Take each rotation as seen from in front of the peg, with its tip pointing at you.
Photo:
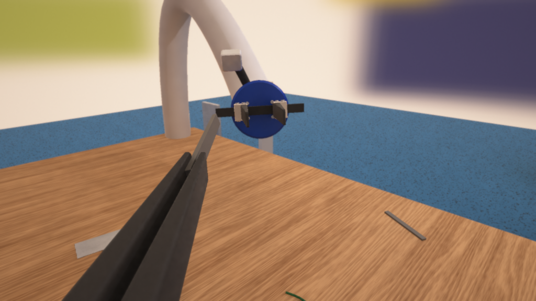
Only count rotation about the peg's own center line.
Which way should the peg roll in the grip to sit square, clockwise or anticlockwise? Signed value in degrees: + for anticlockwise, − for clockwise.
17
